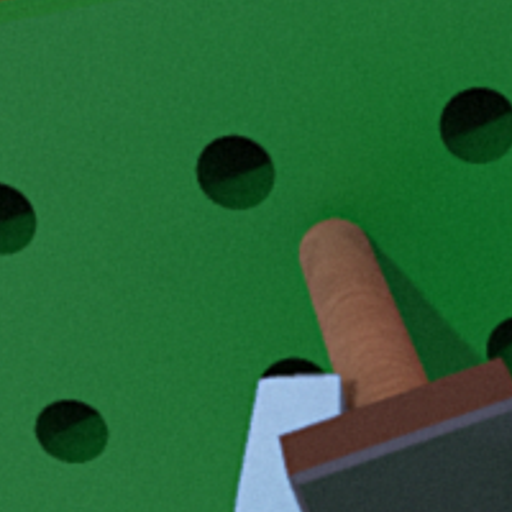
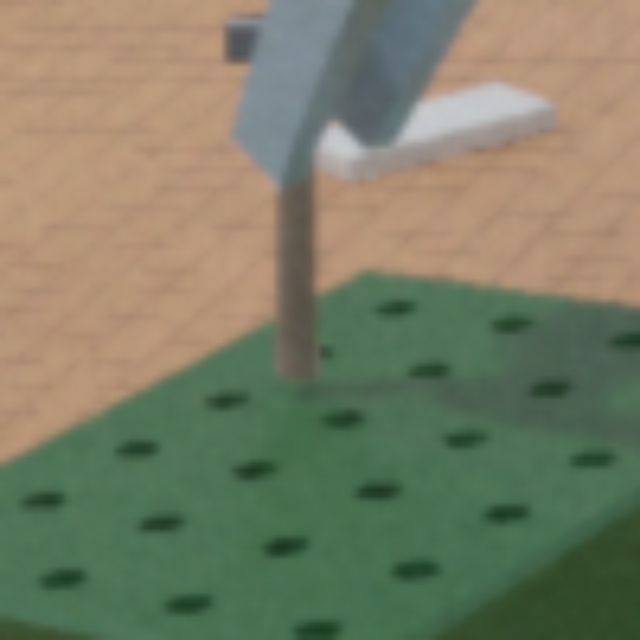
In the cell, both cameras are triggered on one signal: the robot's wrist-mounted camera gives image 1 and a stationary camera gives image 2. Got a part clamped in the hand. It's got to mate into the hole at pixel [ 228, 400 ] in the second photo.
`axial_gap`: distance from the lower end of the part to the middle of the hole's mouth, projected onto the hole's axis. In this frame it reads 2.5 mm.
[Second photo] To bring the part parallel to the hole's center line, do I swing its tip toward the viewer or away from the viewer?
away
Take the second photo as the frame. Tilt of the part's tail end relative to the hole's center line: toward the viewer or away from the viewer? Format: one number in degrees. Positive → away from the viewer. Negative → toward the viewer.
8.6
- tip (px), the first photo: [334, 253]
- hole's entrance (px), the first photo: [235, 172]
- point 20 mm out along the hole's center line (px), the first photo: [208, 261]
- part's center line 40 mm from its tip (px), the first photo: [405, 446]
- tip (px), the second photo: [297, 376]
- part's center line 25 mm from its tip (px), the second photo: [295, 208]
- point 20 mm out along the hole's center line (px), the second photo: [212, 272]
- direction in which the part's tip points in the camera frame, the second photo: [0.03, 0.99, 0.15]
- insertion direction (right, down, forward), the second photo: [0.13, 0.95, 0.29]
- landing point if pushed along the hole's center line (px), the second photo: [299, 391]
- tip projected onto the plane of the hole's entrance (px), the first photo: [336, 242]
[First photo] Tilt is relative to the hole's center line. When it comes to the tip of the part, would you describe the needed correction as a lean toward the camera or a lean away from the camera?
Toward
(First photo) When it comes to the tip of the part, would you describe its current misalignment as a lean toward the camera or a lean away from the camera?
Away
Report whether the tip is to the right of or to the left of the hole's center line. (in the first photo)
right
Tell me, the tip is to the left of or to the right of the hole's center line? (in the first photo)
right
